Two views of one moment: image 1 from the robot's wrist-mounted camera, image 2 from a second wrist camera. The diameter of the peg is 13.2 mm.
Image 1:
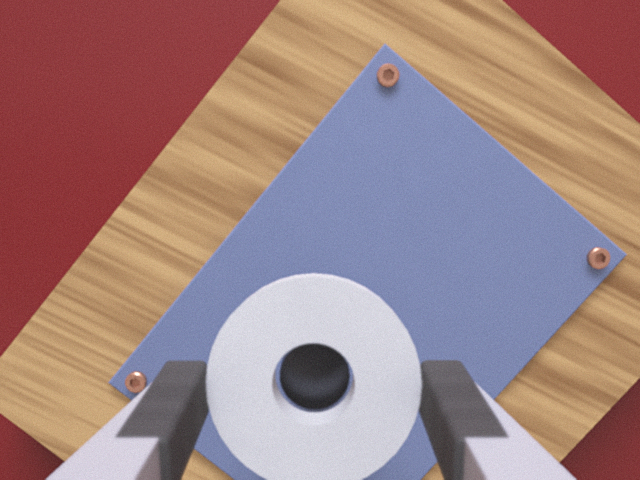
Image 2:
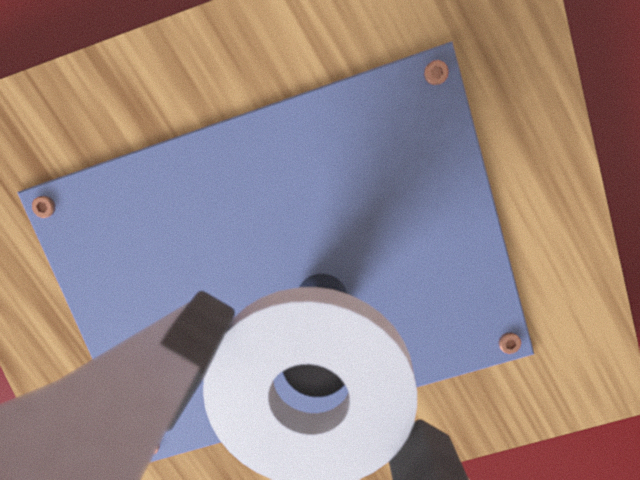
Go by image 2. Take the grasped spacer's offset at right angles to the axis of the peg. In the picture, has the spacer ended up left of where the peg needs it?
Yes

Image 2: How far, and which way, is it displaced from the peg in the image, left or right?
0.7 mm left

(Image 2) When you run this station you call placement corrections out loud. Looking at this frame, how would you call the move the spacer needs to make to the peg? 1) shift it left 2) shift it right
2

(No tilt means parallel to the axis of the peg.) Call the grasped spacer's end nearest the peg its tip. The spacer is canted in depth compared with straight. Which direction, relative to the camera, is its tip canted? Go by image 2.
Toward the camera

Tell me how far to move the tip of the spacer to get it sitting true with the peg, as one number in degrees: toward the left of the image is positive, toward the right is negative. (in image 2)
2°

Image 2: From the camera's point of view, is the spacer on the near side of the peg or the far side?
The far side.

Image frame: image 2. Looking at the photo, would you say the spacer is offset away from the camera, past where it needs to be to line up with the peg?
Yes
